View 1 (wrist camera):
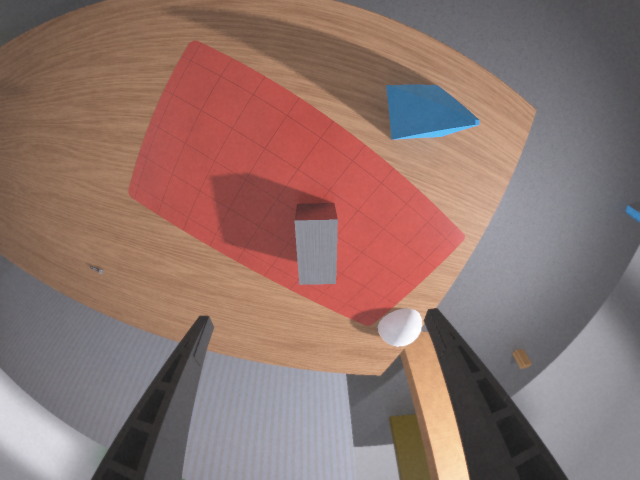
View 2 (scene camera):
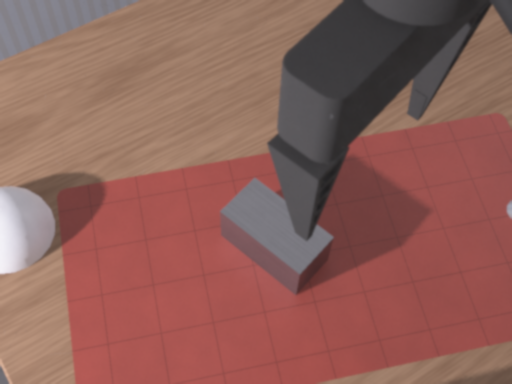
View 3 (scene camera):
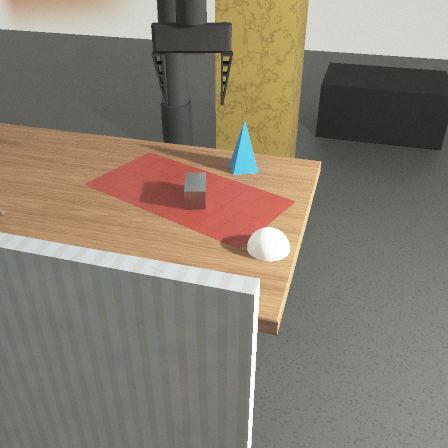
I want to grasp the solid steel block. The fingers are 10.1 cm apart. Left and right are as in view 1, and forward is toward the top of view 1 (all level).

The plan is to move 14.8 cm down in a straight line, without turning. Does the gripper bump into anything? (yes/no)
no
